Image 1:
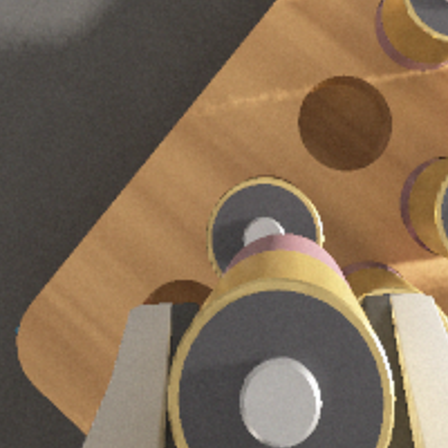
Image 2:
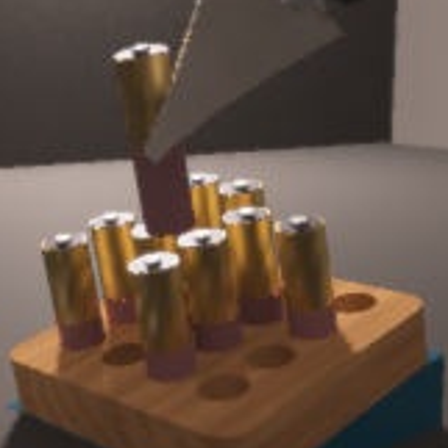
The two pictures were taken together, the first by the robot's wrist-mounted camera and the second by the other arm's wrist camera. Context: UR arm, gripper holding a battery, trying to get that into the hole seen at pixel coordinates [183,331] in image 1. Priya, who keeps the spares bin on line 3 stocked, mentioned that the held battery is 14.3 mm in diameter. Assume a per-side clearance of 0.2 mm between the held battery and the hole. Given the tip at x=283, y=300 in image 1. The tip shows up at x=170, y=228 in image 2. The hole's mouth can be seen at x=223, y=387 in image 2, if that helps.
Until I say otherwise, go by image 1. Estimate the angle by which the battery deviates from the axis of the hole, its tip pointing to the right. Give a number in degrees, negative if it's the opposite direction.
0.8

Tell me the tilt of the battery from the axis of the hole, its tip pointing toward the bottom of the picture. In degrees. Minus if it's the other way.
0.0

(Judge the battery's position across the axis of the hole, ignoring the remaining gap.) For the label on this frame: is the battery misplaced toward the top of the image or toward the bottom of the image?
Top

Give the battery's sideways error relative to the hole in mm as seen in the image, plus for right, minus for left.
+15 mm

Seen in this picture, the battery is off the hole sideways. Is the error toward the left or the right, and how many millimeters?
Toward the right, 15 mm
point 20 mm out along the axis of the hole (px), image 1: x=170, y=354
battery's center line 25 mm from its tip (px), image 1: x=282, y=336
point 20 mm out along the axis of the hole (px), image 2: x=212, y=320
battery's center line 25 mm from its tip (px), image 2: x=156, y=142
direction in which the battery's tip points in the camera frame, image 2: [0.17, 0.94, 0.28]
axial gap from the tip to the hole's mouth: 42 mm
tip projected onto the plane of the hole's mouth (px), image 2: x=193, y=364
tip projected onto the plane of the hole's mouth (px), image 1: x=280, y=266
